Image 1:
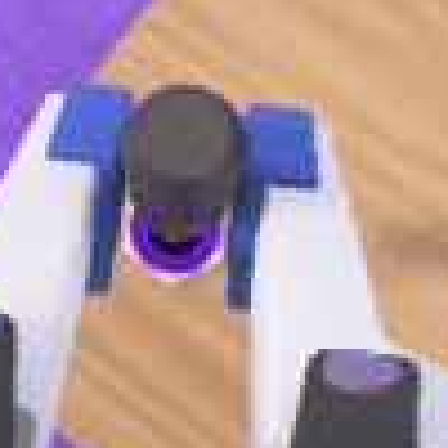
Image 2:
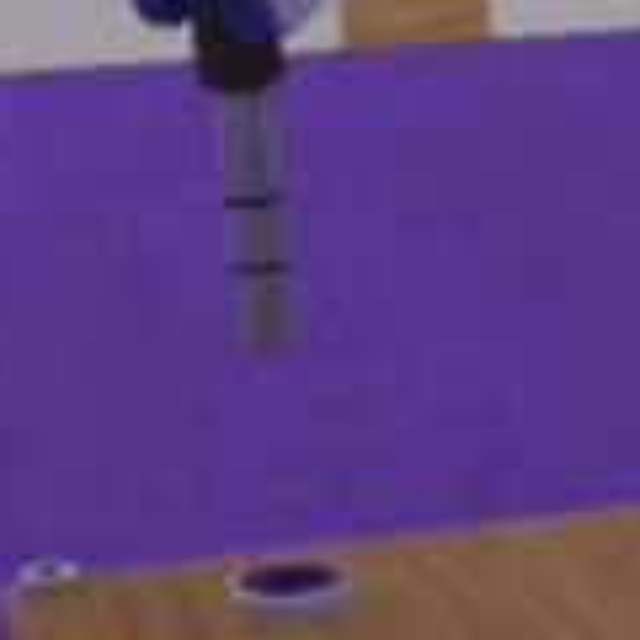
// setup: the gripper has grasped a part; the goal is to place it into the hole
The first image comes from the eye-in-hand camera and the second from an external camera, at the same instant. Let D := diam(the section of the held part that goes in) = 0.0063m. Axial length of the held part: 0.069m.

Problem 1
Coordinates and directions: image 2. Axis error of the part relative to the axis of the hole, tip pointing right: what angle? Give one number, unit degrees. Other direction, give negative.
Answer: 0

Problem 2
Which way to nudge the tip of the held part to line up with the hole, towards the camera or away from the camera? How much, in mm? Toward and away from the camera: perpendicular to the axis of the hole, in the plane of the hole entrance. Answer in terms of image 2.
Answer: 0 mm

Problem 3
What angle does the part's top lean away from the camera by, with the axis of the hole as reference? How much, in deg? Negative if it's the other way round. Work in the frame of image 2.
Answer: 0

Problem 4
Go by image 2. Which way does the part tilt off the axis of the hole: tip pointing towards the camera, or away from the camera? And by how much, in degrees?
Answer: 0 degrees
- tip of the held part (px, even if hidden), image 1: (177, 213)
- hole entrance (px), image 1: (175, 228)
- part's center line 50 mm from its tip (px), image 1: (182, 165)
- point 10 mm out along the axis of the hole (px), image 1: (175, 223)
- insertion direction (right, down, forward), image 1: [-0.04, 0.18, 0.98]
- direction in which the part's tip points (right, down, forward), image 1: [-0.04, 0.18, 0.98]
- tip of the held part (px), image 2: (267, 347)
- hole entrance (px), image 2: (290, 579)
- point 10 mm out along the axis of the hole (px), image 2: (281, 492)
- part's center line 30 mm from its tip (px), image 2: (241, 79)
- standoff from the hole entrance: 26 mm
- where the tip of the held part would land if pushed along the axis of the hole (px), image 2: (290, 580)
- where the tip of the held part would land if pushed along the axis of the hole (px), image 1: (175, 229)
